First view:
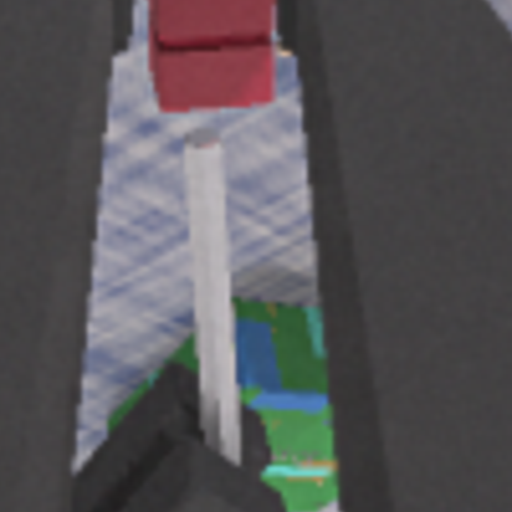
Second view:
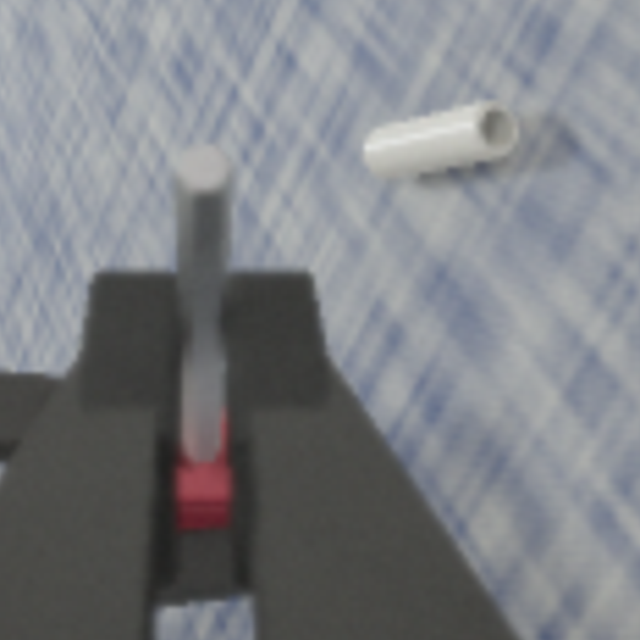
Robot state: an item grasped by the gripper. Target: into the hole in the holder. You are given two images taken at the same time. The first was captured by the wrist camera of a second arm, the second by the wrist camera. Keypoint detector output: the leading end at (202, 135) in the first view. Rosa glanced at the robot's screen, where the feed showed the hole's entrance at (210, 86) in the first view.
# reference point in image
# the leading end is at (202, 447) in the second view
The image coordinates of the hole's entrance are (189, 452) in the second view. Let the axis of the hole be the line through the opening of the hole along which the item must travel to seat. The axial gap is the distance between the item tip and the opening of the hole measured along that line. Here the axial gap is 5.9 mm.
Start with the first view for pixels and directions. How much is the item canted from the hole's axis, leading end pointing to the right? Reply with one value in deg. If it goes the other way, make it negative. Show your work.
Leading end at (202, 135)
30 mm back along its center line: (220, 405)
If it were straight, that would be at (208, 407)
The difference has a component of 11.9 px to the right
At about 9.9 px/mm, that's 11.9 / 9.9 = 1.2 mm
Its tail end leans asin(1.2 / 30) = 2° that way, so its leading end points to the left
Answer: -2

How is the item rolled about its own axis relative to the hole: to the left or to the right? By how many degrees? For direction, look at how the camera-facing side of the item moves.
Unclear from this view: probably between 2° right and 38° right. I'd look again from closer, or from another side.

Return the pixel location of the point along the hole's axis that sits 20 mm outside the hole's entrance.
(213, 275)

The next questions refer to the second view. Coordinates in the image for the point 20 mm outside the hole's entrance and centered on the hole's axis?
(187, 411)

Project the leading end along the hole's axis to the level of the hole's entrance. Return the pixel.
(202, 458)

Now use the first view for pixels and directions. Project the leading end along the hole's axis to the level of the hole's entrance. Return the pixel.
(201, 79)

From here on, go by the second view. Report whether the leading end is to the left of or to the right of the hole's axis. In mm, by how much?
right, 1.5 mm
